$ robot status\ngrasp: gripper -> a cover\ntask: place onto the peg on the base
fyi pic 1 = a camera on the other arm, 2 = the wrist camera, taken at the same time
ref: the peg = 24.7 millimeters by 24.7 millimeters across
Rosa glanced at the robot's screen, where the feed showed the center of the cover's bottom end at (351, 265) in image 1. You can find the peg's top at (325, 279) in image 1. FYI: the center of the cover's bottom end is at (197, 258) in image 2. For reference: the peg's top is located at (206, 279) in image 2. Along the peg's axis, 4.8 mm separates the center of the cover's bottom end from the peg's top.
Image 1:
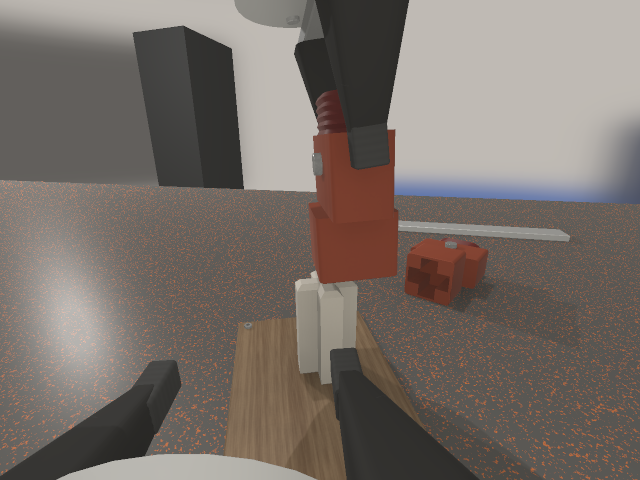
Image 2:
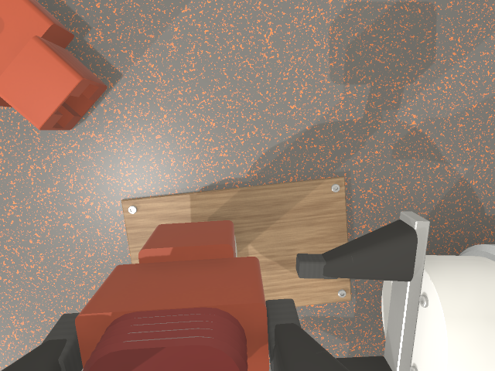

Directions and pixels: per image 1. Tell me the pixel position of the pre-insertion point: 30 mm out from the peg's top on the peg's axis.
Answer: (325, 208)

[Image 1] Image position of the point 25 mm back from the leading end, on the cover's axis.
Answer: (349, 206)

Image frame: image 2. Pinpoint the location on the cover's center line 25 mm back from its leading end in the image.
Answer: (189, 290)

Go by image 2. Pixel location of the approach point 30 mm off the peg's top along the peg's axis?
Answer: (198, 318)

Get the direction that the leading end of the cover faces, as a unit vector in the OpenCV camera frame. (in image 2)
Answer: [-0.03, -0.21, 0.98]

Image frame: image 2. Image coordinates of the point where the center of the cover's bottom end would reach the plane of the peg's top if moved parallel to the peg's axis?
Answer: (199, 253)

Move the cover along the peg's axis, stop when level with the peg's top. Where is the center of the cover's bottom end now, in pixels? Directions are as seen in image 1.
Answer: (350, 275)

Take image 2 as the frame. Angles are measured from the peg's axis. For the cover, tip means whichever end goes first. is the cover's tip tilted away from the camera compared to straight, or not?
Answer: no

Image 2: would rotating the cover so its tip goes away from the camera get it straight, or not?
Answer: yes

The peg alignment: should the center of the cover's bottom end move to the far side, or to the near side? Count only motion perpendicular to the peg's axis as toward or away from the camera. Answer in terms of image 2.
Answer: Far side

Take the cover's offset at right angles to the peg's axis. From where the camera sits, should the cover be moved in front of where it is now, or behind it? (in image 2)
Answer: behind

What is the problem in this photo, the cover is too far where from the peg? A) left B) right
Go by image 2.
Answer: A

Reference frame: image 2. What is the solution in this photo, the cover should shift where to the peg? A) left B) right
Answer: B

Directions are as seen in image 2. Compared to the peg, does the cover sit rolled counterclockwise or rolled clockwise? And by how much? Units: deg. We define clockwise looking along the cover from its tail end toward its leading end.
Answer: Clockwise, 2.7 deg
